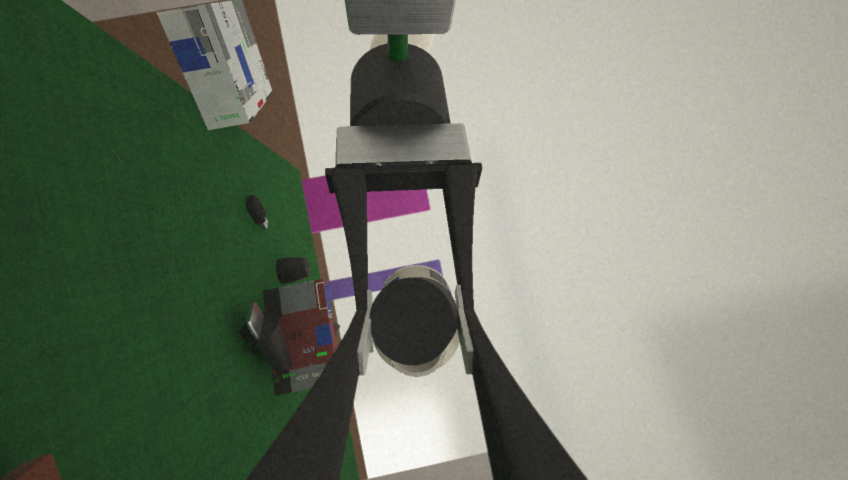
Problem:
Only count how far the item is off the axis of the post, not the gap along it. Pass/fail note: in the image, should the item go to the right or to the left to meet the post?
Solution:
To the left
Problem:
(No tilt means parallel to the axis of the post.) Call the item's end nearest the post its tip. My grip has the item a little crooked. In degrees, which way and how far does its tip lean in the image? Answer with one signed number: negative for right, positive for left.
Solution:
-12°
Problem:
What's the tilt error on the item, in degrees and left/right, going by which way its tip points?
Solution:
12° right
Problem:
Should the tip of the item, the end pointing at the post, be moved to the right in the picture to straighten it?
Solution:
No
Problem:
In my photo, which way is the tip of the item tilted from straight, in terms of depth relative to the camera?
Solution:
Away from the camera
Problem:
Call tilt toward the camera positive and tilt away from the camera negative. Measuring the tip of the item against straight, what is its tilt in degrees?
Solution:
-16°
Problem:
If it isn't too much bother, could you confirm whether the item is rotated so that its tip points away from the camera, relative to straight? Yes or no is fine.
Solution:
Yes
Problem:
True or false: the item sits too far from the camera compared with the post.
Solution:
False
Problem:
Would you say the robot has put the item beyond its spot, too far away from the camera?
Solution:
No
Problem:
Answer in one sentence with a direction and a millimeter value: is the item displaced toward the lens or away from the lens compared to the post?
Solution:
It is displaced 24.4 mm toward the lens.
